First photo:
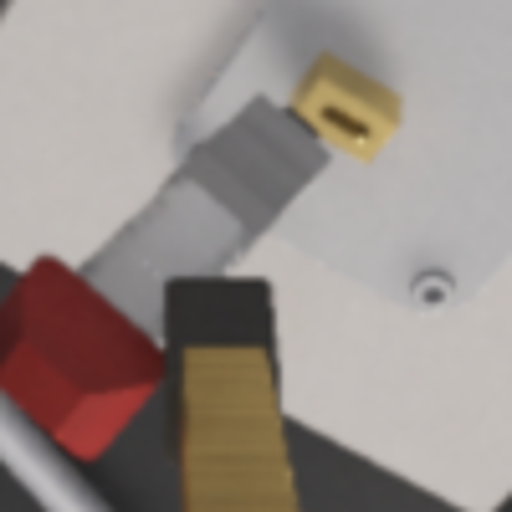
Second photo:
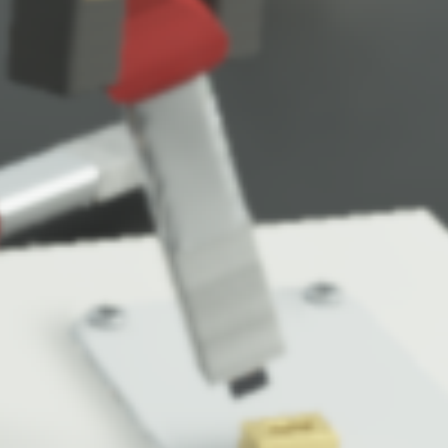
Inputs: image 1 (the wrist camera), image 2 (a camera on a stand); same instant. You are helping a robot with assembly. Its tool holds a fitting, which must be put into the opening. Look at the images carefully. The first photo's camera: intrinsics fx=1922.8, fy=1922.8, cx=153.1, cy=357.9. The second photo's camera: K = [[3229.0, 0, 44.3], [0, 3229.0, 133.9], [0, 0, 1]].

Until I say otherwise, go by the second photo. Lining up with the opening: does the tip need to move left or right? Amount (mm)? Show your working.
Tip at (251, 391), opening at (290, 426)
Gap along the axis ≈ 5.4 mm
Pushed straight in, it lands at (248, 429)
Its miss has a component of 42.2 px left
Scale that way ≈ 8.02 px/mm
Offset = 42.2 / 8.02 = 5.3 mm
Final answer: Right, 5.3 mm
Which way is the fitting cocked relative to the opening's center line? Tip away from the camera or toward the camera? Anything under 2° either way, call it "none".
Away
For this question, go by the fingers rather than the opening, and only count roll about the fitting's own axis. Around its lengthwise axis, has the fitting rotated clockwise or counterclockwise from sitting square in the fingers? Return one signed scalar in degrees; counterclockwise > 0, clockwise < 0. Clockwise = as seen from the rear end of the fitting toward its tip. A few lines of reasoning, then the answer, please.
Across its tip, its midline runs from (231, 399) to (270, 382)
Square in the fingers, that would run from (239, 404) to (263, 377)
So it's rolled about 33° clockwise
Final answer: -33
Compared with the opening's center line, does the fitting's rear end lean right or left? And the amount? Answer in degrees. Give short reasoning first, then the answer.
Tip at (251, 391)
50 mm back along its center line: (155, 63)
If it were straight, that would be at (280, 14)
The difference has a component of 118.6 px left
At about 8.55 px/mm, that's 118.6 / 8.55 = 13.9 mm
Its rear end leans asin(13.9 / 50) = 16° that way, so its tip points right
Final answer: Left, 16°
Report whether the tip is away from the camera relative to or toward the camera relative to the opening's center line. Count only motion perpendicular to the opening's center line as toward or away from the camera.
Toward
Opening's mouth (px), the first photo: (344, 123)
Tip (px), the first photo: (302, 121)
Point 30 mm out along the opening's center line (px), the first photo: (332, 282)
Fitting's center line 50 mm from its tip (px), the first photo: (86, 338)
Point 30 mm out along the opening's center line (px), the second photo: (309, 207)
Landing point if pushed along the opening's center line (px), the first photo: (305, 96)
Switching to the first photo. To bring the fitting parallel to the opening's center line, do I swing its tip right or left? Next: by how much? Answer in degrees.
Left, 20°
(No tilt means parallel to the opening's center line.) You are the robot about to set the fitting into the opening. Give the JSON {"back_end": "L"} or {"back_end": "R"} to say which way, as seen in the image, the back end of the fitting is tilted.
{"back_end": "L"}
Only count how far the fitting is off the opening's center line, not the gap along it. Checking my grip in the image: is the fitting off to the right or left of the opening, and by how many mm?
Left, 4.7 mm
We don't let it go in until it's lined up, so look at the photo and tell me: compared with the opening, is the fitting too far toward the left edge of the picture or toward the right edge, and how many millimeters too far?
Toward the left edge, 4.7 mm
